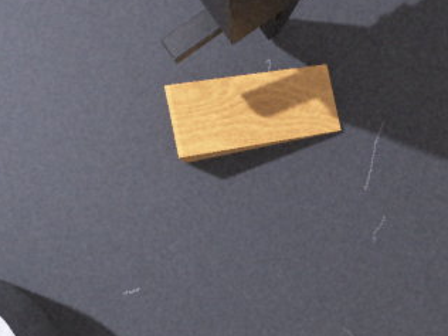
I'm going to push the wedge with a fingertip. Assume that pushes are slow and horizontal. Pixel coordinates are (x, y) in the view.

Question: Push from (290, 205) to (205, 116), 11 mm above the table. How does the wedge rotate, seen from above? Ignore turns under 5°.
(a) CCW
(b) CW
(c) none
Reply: b
